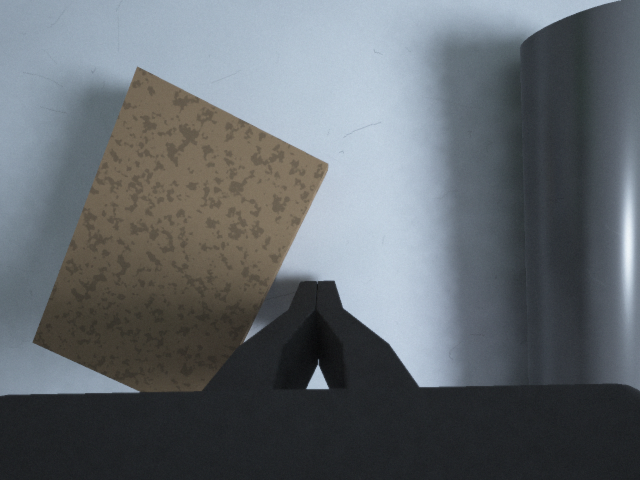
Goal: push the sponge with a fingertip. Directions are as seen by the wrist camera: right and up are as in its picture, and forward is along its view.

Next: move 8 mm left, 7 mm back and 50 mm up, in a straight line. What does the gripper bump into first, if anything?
The sponge
